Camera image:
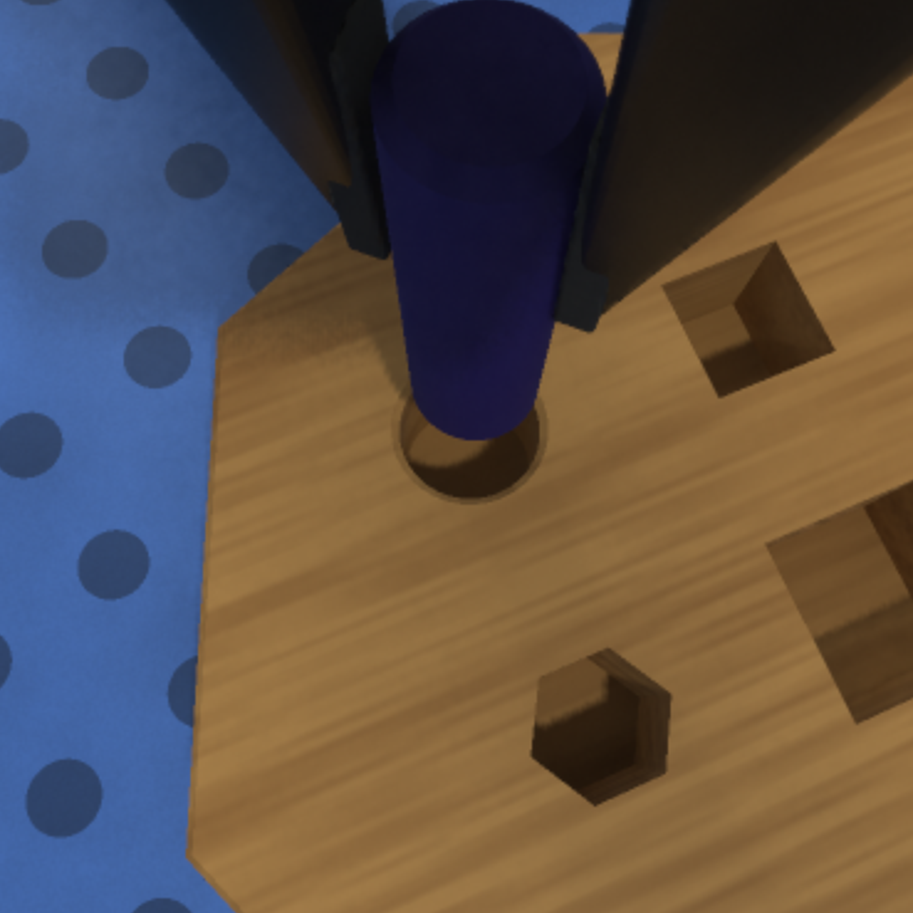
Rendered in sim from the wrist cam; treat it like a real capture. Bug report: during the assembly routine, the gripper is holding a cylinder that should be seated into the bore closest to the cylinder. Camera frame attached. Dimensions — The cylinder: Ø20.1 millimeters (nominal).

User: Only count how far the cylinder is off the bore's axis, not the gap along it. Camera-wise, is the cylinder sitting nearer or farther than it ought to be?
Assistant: farther
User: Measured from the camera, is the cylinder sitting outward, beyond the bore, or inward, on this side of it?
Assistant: Outward
